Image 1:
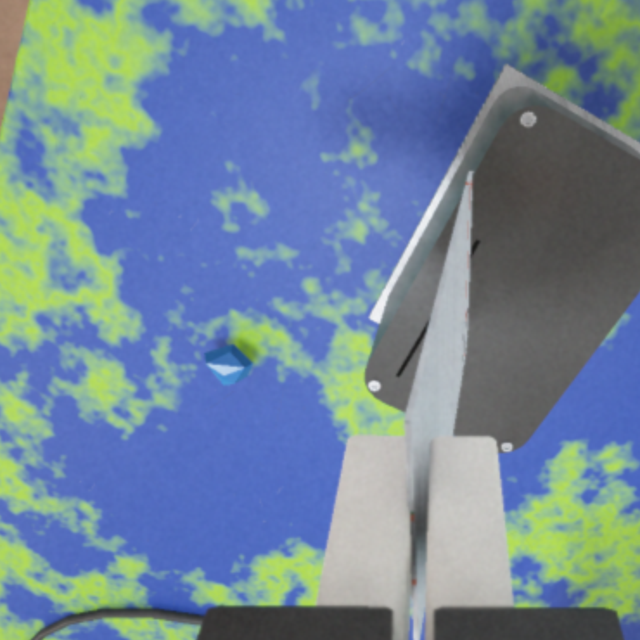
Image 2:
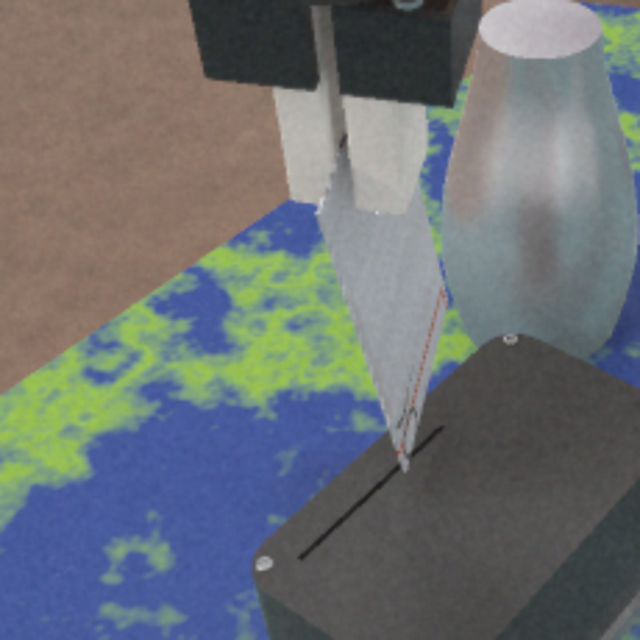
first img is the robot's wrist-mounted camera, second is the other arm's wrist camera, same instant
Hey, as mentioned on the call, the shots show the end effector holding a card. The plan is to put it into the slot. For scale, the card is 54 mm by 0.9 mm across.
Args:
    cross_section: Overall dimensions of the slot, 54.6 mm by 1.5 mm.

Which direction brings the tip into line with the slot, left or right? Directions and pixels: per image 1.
left

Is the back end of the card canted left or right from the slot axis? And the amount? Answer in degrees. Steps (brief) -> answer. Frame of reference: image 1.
Tip at (468, 265)
50 mm back along its center line: (443, 389)
If it were straight, that would be at (467, 361)
The difference has a component of 20.6 px left
At about 5.06 px/mm, that's 20.6 / 5.06 = 4.1 mm
Its back end leans asin(4.1 / 50) = 5° that way, so its tip points right
Answer: left, 5°

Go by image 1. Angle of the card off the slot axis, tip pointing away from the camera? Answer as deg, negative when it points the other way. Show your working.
If it were straight, the card would be seen about 22° from end-on
It's seen about 30° from end-on
Its back end leans 30 - 22 = 8° away from the camera, so its tip points toward the camera
Answer: -8

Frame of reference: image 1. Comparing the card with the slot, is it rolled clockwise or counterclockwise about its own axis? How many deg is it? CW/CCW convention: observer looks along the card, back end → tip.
counterclockwise, 27°

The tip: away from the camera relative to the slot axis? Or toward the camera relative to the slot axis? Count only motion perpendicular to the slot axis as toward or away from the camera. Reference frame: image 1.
toward

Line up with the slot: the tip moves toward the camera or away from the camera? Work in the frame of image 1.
away
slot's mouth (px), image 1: (435, 312)
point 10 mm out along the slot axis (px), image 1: (433, 327)
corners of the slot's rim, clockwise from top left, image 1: (475, 241), (479, 243), (400, 376), (396, 374)
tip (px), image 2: (426, 383)
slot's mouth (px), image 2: (374, 489)
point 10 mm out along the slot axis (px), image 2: (371, 462)
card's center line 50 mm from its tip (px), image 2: (387, 243)
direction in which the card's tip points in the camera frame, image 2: [0.13, 0.59, 0.79]
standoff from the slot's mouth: 16.8 mm
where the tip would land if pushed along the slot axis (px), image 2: (430, 428)
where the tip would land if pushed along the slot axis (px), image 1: (468, 244)
